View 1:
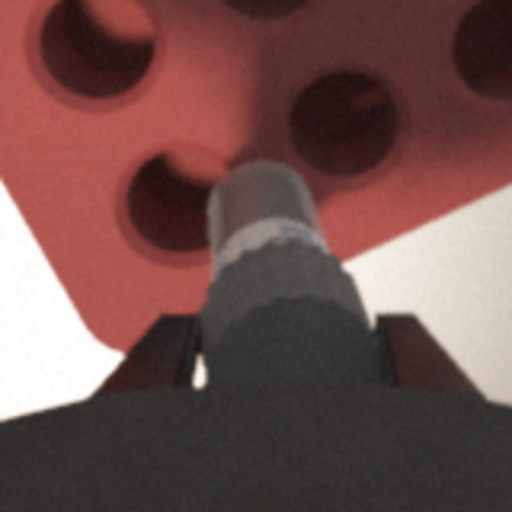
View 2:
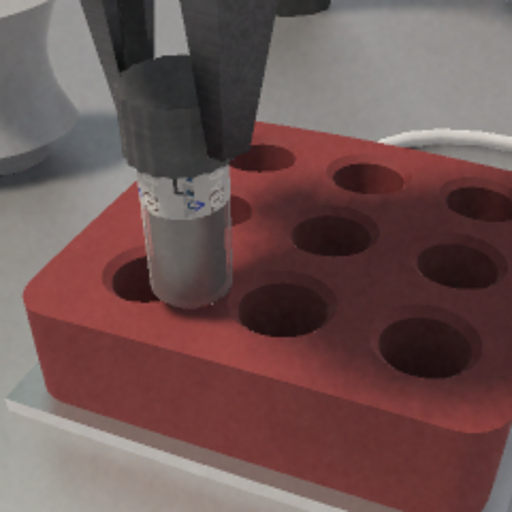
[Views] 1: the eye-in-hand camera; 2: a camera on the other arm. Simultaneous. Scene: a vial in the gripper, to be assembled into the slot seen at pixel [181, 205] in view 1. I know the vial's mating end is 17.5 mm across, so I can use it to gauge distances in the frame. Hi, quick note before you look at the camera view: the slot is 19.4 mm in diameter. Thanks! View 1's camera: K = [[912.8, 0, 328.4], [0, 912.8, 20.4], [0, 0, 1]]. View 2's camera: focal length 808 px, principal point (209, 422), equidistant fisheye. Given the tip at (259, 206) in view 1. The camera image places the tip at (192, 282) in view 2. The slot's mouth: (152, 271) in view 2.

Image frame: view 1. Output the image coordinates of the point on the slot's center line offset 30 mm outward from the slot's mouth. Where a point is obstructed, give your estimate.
(162, 285)

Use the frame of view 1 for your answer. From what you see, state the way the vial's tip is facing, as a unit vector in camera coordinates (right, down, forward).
[-0.16, -0.23, 0.96]

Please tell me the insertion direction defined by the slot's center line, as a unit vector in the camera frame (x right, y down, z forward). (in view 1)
[-0.07, -0.18, 0.98]

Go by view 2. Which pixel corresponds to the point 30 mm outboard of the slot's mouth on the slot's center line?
(138, 153)

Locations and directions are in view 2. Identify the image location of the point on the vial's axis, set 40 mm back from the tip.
(179, 120)

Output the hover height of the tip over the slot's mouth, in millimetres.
3.5 mm

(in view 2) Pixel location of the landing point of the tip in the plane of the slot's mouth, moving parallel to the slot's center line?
(193, 295)

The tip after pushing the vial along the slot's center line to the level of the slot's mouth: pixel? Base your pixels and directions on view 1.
(260, 198)

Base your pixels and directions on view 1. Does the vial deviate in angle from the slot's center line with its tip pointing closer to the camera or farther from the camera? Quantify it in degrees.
closer, 2°

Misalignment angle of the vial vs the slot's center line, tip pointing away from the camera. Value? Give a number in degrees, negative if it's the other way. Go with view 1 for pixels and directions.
-2

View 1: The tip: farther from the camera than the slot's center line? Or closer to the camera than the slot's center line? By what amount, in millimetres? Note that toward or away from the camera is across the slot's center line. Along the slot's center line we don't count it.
closer, 2.8 mm

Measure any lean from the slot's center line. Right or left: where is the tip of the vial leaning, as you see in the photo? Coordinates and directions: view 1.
left

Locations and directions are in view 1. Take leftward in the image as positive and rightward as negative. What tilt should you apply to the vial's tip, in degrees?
-5°
